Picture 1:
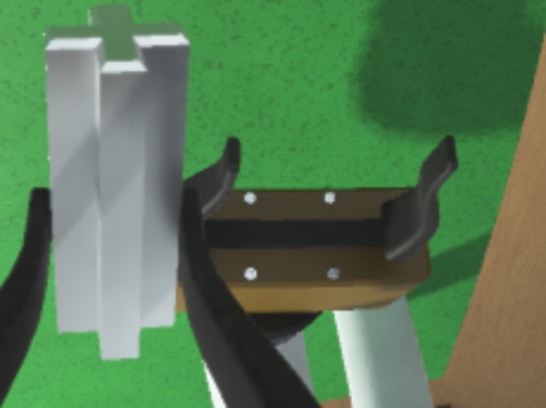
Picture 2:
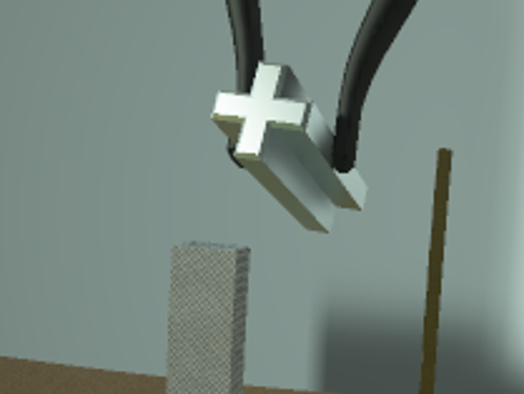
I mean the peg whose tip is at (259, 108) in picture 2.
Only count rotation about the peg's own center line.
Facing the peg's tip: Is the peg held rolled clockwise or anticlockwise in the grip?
Clockwise
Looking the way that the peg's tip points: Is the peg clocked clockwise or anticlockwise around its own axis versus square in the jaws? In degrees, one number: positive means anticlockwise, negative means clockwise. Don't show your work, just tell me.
5.7
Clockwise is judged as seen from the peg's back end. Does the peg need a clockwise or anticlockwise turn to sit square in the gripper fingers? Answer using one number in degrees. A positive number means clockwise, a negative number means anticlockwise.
5.7
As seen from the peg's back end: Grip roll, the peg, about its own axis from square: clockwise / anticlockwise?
Anticlockwise
